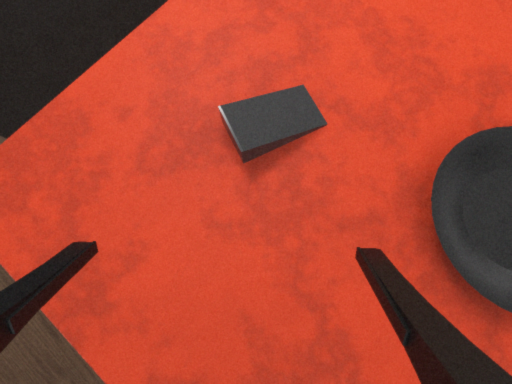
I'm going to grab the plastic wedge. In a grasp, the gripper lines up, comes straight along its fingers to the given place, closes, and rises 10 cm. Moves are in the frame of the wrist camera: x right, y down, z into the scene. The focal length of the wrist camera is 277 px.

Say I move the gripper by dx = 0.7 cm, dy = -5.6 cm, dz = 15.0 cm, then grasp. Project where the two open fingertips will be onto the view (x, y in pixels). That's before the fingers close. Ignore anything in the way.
(199, 153) and (303, 154)

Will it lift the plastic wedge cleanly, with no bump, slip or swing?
No.

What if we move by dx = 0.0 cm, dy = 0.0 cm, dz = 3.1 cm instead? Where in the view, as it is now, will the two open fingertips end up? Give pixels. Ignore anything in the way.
(134, 233) and (332, 237)

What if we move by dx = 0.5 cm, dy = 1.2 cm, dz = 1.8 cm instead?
(133, 264) and (352, 269)
